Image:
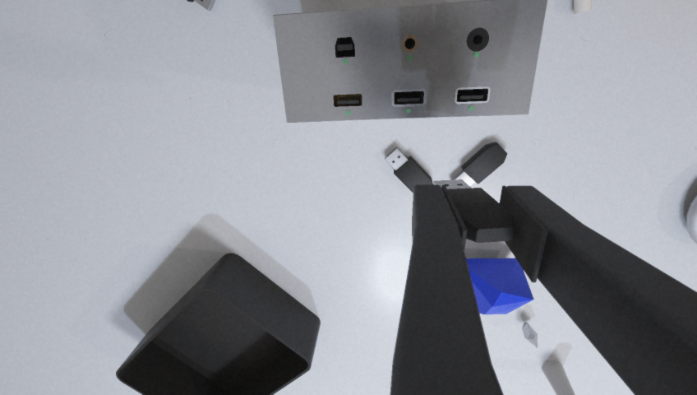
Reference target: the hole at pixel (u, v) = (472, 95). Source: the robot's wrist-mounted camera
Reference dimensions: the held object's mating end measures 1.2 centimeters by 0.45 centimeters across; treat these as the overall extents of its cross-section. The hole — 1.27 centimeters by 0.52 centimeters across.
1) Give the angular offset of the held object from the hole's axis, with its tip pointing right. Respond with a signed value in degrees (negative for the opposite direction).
-10
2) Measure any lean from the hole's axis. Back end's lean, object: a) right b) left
a
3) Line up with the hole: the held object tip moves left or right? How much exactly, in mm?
right, 10.7 mm
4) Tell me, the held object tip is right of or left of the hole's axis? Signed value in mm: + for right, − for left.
-10.7
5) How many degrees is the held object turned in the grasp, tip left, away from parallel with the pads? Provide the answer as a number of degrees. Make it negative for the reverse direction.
9
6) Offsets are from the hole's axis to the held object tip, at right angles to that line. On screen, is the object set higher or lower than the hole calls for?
lower
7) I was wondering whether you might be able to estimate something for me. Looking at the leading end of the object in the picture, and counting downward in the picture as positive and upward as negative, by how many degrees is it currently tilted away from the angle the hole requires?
+2°
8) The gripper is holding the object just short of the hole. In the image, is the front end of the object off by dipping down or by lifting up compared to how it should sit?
down
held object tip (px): (447, 185)
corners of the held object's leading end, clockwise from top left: (433, 180), (462, 179), (461, 189), (432, 191)
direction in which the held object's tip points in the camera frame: [-0.07, -0.39, 0.92]
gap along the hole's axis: 25.1 mm
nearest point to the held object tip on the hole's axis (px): (488, 106)
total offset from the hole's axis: 33.0 mm
